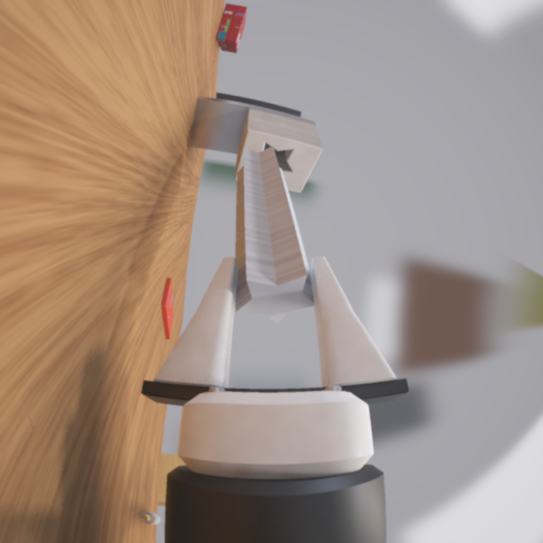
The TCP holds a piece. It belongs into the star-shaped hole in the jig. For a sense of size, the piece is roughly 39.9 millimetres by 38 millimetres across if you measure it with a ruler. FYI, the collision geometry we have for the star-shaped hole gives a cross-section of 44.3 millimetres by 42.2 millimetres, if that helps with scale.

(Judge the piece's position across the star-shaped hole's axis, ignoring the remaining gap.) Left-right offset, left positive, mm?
13 mm
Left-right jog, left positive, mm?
-13 mm
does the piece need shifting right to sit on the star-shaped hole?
yes
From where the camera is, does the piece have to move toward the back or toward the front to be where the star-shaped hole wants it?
back
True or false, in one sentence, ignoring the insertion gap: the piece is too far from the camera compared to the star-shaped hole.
False, it is not too far from the camera.
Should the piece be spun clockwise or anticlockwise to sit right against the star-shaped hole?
clockwise
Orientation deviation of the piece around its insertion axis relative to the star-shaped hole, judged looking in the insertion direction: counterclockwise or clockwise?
counterclockwise
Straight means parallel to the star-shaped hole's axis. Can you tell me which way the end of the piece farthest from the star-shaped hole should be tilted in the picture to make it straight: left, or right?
Left
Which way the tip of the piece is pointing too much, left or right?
It points too much to the left.
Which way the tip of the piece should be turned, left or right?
It should be turned to the right.
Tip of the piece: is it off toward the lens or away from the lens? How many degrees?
Away from the lens, 9°
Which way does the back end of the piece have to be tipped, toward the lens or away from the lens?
Away from the lens
